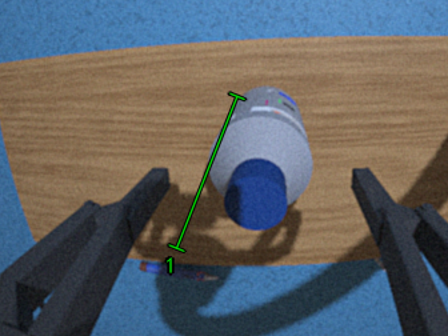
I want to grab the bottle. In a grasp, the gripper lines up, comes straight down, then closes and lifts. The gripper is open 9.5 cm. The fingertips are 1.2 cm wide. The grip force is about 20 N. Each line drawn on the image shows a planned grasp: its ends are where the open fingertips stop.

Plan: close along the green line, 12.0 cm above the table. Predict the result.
The fingers miss it, and close on air.
